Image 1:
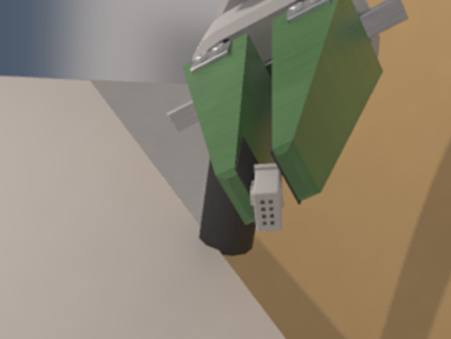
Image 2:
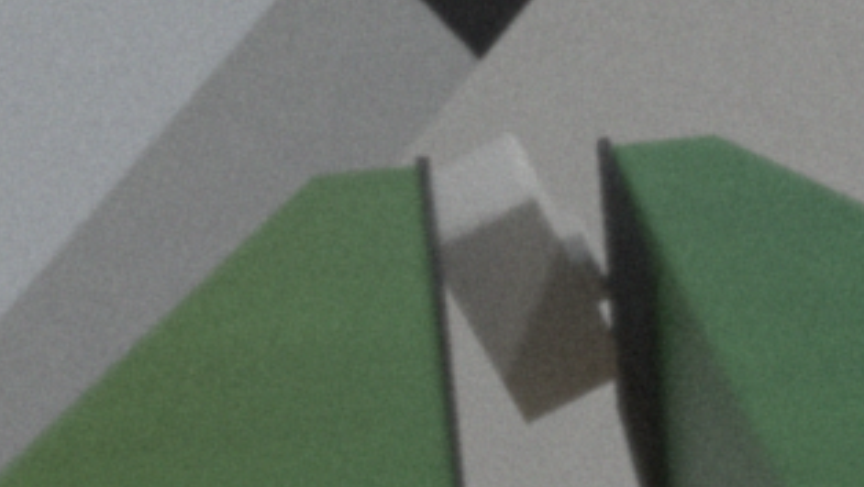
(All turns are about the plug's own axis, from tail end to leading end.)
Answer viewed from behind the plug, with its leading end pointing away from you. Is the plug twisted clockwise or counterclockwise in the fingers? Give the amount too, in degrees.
Counterclockwise, 23°
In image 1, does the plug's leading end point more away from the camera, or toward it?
Toward
